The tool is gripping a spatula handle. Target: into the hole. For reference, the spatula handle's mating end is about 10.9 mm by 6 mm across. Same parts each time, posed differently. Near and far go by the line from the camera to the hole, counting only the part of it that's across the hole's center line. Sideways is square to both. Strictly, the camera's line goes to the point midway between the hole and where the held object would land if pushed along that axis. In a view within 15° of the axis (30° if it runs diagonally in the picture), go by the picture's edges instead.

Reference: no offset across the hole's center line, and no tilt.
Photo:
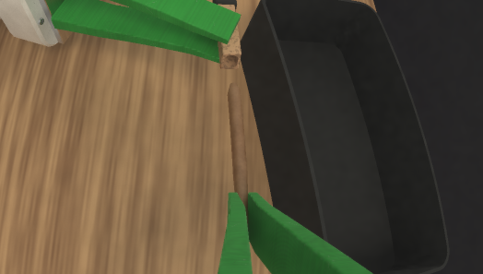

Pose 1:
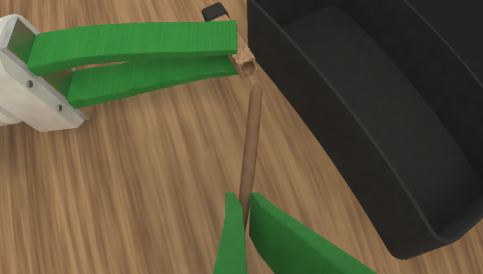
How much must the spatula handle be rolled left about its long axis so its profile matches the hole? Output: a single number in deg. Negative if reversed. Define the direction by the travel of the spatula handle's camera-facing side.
17
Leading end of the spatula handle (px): [256, 86]
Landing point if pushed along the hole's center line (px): [247, 71]
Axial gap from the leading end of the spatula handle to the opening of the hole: 11 mm

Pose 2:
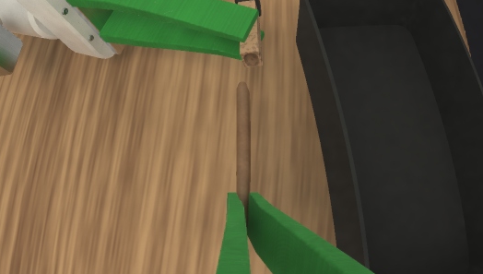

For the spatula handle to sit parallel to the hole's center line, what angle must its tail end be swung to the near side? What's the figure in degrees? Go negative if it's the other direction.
0

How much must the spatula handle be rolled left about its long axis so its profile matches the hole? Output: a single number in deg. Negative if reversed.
0
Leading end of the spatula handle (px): [243, 84]
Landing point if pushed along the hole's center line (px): [242, 61]
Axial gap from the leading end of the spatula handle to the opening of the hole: 14 mm

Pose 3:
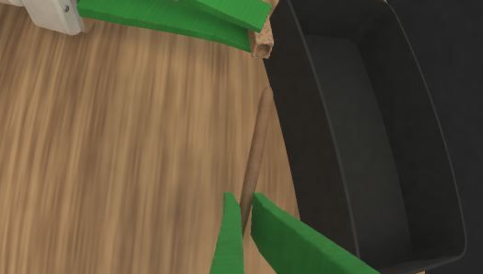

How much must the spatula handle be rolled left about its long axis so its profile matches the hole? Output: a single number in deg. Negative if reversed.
1
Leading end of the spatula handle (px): [267, 90]
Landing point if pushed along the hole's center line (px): [262, 53]
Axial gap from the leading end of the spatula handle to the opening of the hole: 24 mm

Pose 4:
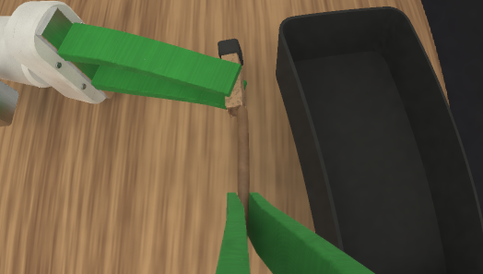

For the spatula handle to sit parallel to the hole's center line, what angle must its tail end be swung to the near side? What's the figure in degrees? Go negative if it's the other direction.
-19

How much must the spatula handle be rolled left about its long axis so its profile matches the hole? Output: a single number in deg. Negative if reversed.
9
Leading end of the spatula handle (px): [242, 109]
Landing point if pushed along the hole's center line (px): [242, 107]
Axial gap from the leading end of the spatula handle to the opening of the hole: 1 mm

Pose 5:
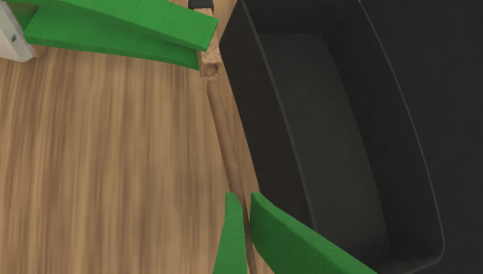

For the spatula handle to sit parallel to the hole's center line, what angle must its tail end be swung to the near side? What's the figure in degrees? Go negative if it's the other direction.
4

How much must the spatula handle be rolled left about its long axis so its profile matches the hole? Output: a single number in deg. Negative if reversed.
-3
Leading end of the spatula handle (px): [210, 82]
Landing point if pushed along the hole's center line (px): [208, 68]
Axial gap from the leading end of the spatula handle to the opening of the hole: 8 mm

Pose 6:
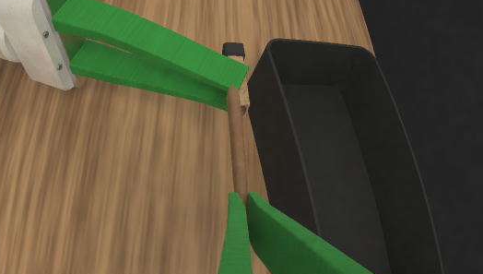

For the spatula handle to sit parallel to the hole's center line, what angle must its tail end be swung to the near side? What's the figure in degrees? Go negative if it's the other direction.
3

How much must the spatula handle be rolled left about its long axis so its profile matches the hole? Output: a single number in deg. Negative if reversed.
0
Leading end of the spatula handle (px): [231, 88]
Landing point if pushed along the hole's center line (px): [231, 88]
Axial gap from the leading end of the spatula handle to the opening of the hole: 0 mm

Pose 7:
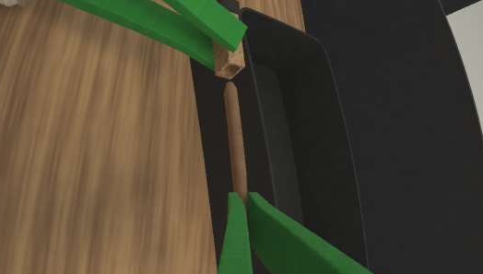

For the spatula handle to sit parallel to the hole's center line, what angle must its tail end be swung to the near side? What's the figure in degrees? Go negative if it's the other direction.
1

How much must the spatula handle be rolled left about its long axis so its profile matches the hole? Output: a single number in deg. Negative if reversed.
-26
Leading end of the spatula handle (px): [229, 84]
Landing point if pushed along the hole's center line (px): [228, 72]
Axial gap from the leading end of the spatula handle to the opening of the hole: 8 mm
